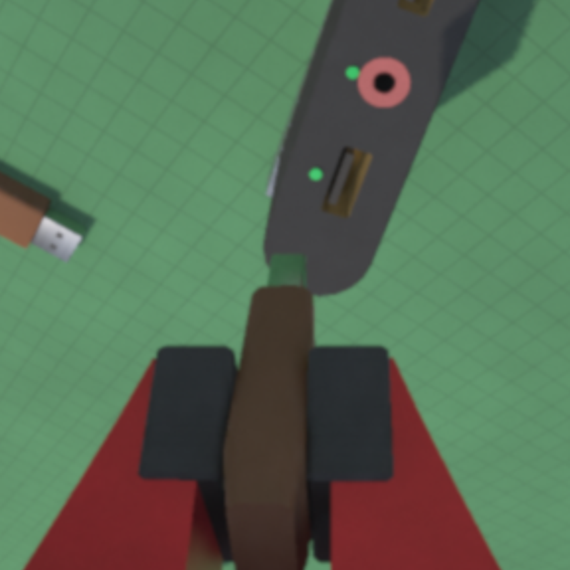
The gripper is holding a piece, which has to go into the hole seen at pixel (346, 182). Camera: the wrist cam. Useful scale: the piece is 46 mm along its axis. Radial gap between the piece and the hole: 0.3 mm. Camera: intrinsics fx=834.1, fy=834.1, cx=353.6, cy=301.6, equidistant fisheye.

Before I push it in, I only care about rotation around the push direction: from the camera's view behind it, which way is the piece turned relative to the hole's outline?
Counterclockwise
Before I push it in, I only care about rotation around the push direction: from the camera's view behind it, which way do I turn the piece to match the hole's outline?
Clockwise
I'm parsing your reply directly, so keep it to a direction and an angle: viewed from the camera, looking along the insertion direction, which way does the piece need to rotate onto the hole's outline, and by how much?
clockwise 19.3°
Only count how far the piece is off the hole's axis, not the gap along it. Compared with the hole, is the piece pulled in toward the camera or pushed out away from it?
Pushed out
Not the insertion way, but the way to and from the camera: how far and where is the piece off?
2 mm too far from the camera
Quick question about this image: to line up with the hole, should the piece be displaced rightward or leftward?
It should be displaced rightward.
